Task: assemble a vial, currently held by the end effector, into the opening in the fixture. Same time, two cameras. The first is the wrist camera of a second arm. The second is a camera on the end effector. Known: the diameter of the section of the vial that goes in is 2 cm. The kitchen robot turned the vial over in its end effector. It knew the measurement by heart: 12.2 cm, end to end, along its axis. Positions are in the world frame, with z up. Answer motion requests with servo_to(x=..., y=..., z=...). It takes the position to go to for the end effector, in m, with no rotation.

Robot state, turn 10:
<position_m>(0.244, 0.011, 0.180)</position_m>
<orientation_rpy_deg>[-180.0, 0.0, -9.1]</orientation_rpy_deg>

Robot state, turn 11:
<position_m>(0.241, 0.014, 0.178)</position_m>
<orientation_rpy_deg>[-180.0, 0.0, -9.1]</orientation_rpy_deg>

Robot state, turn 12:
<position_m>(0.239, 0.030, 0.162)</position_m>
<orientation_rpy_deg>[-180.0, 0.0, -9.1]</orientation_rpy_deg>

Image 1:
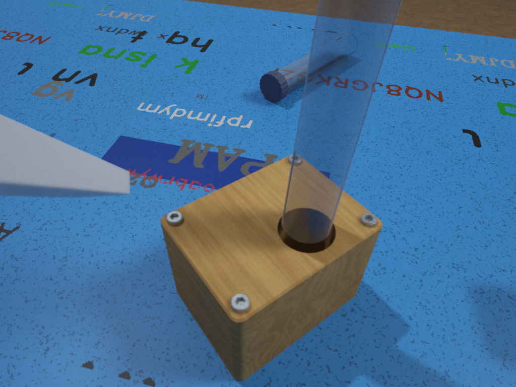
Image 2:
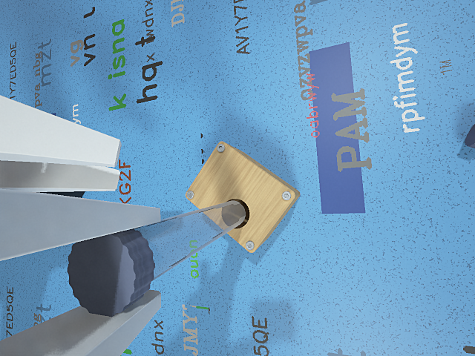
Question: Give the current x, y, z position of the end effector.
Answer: (0.239, 0.030, 0.162)
